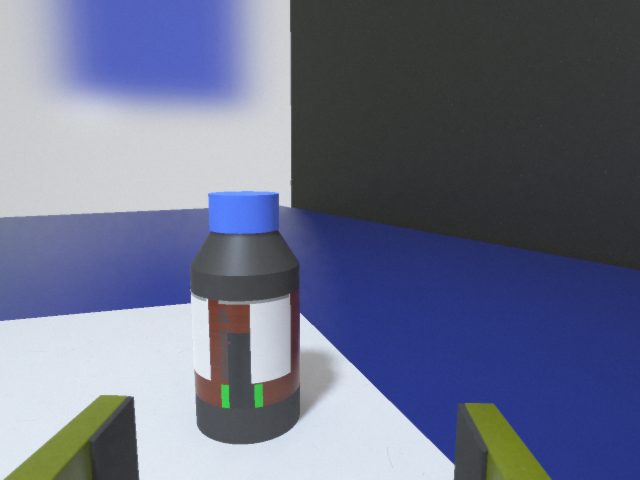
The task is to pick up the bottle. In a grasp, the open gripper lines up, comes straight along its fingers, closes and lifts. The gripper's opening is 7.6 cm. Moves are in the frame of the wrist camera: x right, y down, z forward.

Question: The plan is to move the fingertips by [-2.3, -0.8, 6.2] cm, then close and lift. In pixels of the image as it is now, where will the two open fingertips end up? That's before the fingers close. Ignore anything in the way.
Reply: [139, 347] and [343, 350]

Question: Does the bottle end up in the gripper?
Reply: No.

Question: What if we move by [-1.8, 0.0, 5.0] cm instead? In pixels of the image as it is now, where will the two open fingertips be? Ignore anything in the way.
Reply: [141, 377] and [360, 382]

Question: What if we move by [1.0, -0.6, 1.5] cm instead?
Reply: [194, 393] and [474, 399]

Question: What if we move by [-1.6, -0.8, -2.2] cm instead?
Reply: [9, 445] and [401, 455]

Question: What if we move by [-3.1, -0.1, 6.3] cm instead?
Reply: [119, 364] and [322, 368]
